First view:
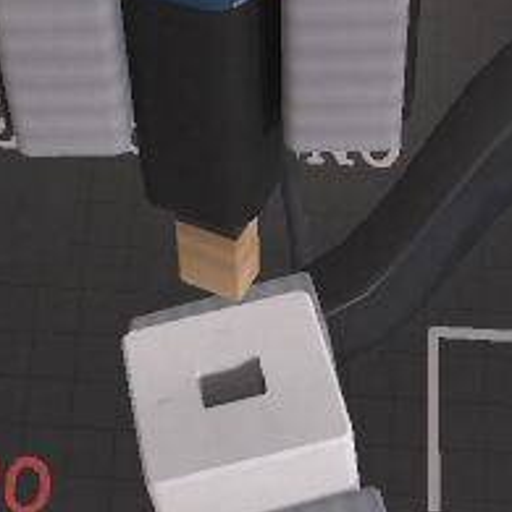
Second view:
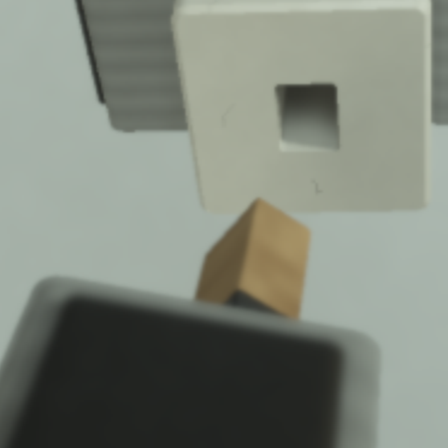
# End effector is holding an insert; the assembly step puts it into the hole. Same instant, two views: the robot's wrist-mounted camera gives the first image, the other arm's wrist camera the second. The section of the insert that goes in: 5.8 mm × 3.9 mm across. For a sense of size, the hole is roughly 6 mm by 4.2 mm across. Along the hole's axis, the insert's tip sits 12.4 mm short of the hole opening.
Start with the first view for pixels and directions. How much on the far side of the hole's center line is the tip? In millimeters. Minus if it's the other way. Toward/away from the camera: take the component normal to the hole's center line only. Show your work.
The first view: tip at (220, 276), hole at (231, 381)
The second view: tip at (257, 241), hole at (307, 118)
Let g be the gap along the axis, d the offset away from the first view's camera, and s the offset to the right in the first view
s ≈ 1.1 mm
In the first view it looks 8.7 mm out along the axis: 0.54 g + 0.84 d - 0.01 s = 8.7
In the second view it looks -2.5 mm across the axis (right is positive): -1.0 d - 0.09 s = -2.5
Solving: g = 12.4 mm, d = 2.4 mm
Answer: 2.4
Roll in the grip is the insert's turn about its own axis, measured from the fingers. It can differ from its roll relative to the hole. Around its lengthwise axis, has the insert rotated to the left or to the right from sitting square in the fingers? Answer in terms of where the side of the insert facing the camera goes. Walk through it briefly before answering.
Across its tip, its midline runs from (190, 265) to (250, 287)
Square in the fingers, that would run from (186, 276) to (253, 276)
So it's rolled about 26° to the left
Answer: left
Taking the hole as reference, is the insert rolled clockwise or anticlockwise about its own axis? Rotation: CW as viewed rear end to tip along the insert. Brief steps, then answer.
Across its tip, its midline runs from (190, 265) to (250, 287)
Matched to the hole, that would run from (186, 282) to (253, 270)
So it's rolled about 39° clockwise
Answer: clockwise
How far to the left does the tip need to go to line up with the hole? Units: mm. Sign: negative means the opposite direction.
1.1
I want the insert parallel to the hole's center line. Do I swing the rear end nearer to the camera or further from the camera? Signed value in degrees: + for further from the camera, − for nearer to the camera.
-3
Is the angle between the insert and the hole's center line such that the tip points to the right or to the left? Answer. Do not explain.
left
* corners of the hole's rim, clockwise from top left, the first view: (194, 370), (258, 354), (268, 393), (203, 409)
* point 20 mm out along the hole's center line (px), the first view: (199, 245)
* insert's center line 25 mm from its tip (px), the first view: (204, 50)
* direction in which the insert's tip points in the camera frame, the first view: [0.05, 0.78, 0.62]
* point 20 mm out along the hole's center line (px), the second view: (293, 360)
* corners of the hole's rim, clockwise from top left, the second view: (273, 84), (336, 83), (340, 151), (280, 152)
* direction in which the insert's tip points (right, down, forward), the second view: [0.09, -0.49, 0.87]
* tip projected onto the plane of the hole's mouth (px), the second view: (271, 106)
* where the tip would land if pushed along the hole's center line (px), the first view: (238, 356)
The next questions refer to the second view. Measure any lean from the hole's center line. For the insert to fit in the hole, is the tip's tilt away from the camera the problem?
Yes
